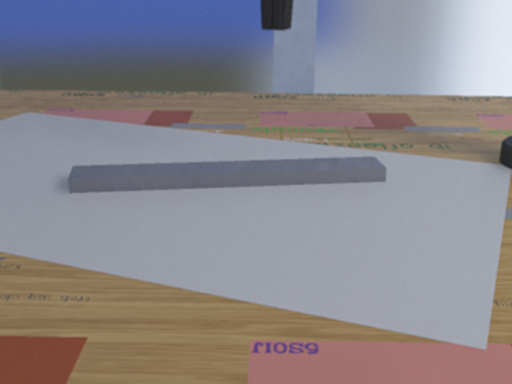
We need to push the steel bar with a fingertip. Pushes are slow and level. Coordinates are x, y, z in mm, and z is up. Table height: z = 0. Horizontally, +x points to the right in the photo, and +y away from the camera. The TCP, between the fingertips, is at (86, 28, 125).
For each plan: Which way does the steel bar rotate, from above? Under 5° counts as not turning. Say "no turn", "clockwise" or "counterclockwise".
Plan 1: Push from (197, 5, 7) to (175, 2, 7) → no turn
